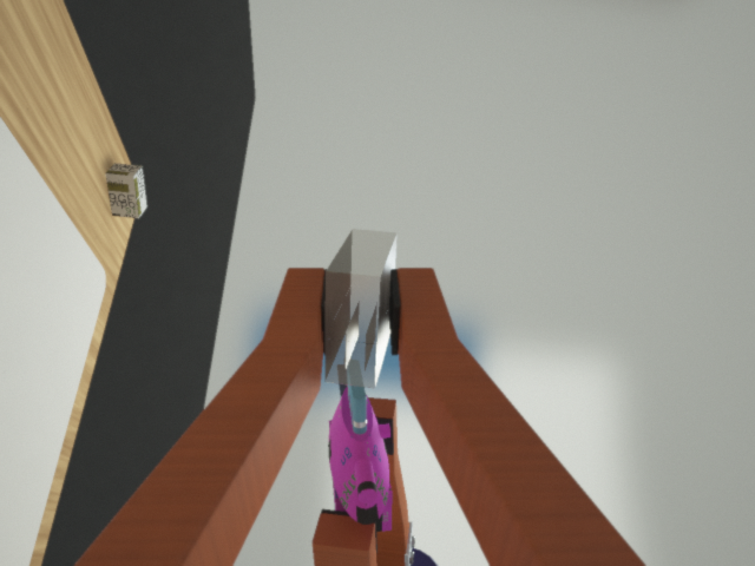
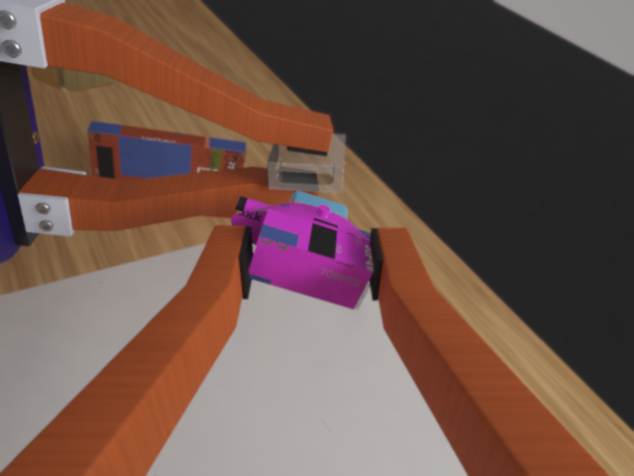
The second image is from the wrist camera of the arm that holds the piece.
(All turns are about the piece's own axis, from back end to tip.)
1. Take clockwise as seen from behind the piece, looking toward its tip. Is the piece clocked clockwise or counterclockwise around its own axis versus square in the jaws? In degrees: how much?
Clockwise, 17 degrees
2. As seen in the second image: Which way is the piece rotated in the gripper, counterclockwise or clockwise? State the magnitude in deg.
Clockwise, 17 degrees
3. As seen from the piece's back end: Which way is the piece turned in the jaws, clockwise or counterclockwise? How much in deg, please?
Clockwise, 17 degrees
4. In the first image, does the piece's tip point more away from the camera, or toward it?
Toward
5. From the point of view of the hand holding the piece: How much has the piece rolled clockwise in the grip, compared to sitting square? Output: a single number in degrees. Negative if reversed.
17
